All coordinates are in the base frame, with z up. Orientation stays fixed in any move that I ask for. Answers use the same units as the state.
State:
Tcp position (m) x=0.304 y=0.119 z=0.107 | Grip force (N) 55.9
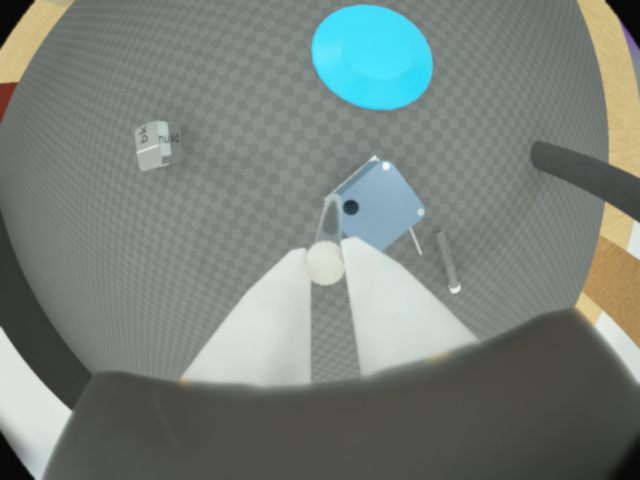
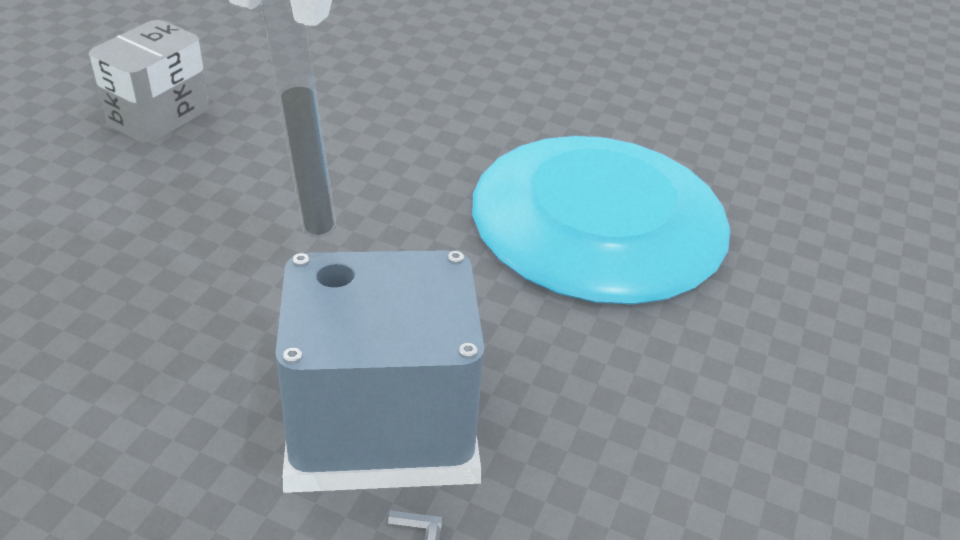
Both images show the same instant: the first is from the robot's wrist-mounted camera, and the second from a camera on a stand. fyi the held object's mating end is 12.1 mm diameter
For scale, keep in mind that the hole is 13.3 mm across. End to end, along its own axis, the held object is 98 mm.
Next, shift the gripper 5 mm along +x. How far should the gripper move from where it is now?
x=0.005 y=0.000 z=0.000
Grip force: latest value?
55.9 N
